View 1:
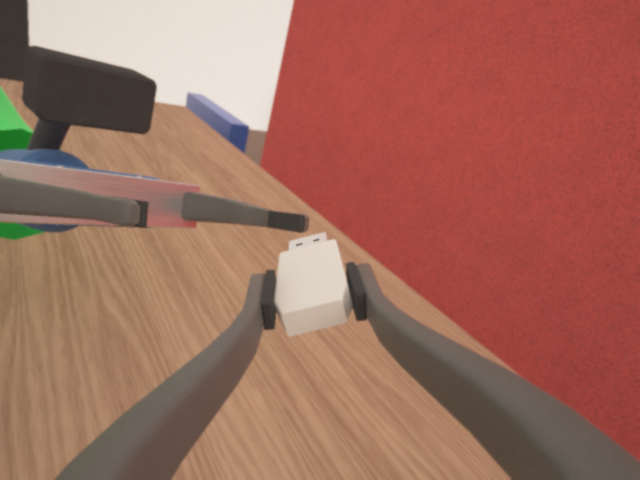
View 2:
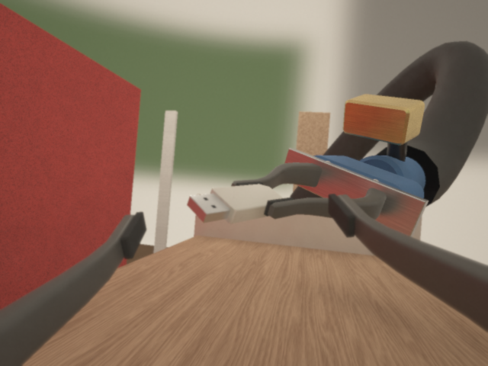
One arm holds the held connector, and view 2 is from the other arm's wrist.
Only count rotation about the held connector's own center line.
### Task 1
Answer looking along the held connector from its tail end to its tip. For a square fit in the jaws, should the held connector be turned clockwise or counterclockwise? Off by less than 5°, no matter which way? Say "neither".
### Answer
Clockwise

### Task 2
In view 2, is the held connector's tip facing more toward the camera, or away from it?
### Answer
Toward
